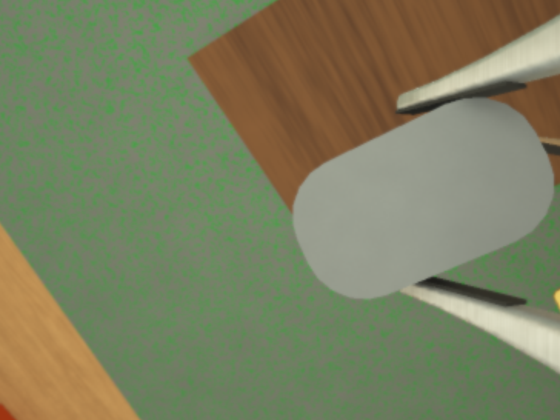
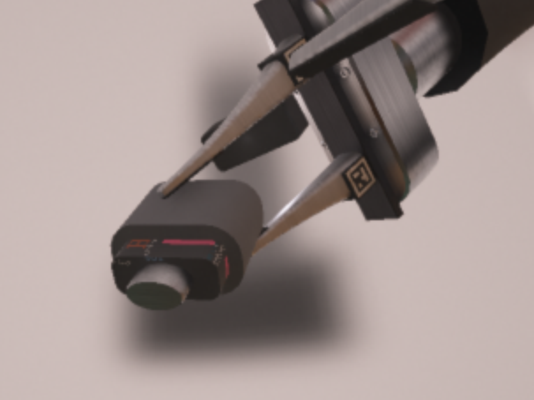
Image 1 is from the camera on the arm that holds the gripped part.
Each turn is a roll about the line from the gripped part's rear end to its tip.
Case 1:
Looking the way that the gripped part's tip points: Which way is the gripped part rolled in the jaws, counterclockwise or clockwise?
Counterclockwise

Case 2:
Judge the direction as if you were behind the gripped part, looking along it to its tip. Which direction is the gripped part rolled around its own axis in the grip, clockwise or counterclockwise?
Counterclockwise

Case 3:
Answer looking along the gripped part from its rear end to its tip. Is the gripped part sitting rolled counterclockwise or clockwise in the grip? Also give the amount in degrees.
25.1° counterclockwise

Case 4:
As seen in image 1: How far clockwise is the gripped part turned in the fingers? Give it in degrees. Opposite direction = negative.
-25.1
